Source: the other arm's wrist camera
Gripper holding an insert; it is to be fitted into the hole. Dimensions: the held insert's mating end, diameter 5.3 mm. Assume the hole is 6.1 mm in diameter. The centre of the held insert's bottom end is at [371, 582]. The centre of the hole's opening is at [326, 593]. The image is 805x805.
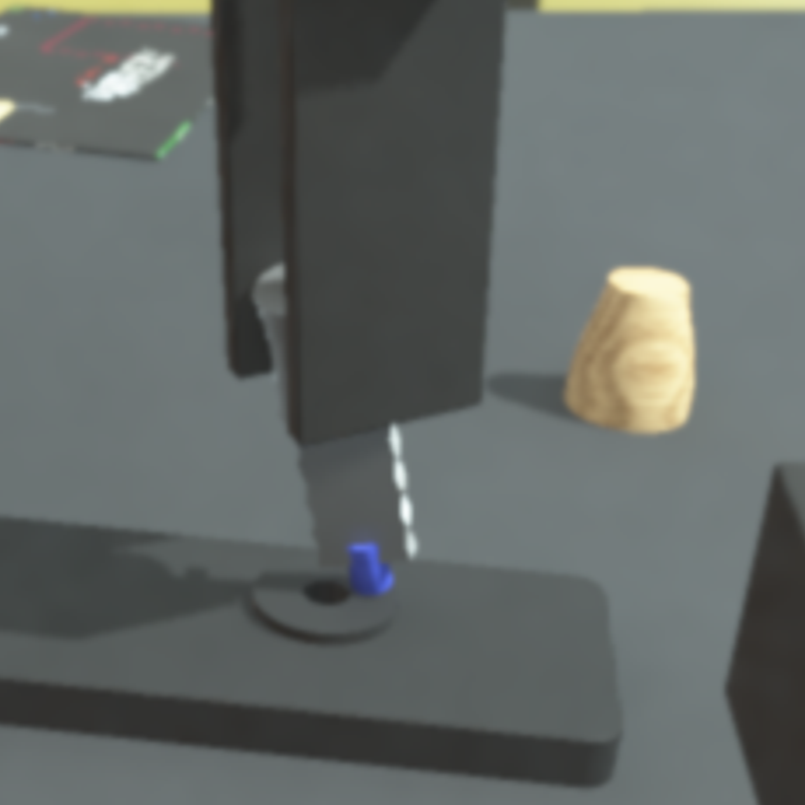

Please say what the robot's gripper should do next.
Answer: Swing the insert's back end 12.2° right and 8.2° away from the camera, pivoting on its bottom. Move the insert 5.8 mm left and 2.2 mm towards the camera. Then slide it straight in.
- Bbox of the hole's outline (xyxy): [303, 580, 349, 605]
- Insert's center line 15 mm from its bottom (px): [355, 490]
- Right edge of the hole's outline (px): [349, 595]
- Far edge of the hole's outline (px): [327, 580]
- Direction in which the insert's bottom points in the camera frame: [0.15, 0.77, 0.62]
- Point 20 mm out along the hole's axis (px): [336, 455]
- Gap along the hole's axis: 0.8 mm
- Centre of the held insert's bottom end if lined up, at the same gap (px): [326, 587]
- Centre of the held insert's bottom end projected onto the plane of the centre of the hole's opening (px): [371, 588]
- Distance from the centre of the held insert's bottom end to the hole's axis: 6.2 mm
